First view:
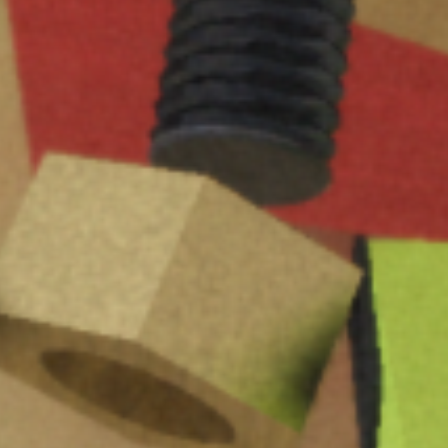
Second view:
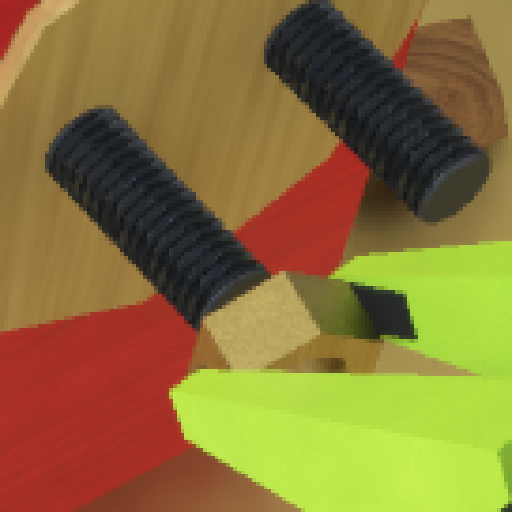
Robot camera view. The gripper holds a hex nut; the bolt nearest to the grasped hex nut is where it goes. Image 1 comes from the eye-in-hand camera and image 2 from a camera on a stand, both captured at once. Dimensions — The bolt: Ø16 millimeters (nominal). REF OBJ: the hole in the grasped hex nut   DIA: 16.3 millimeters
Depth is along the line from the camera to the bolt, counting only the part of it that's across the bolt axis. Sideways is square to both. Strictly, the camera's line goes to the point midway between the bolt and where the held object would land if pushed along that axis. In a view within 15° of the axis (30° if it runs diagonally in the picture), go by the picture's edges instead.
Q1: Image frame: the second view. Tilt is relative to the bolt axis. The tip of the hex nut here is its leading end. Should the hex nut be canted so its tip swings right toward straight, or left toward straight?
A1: Left

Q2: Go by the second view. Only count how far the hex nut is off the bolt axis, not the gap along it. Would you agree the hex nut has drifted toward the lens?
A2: Yes

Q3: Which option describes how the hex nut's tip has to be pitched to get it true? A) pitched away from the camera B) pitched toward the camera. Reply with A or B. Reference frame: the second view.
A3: B

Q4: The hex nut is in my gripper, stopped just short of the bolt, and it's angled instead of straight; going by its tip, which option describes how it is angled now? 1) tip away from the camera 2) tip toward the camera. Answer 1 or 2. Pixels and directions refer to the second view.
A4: 1
